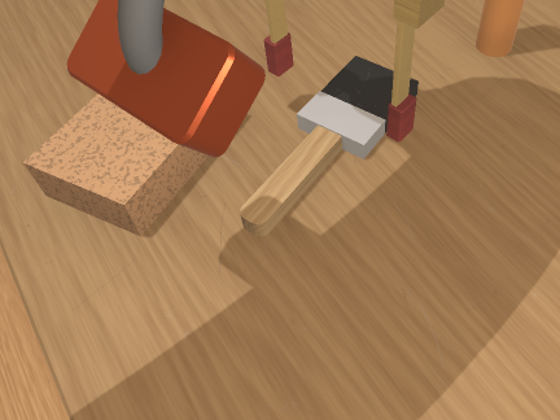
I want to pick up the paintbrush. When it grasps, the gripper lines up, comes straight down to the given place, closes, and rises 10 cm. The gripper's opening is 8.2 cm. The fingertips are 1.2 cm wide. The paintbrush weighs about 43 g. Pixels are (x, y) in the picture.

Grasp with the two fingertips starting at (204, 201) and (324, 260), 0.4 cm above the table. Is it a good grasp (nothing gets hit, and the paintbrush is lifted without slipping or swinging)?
Yes
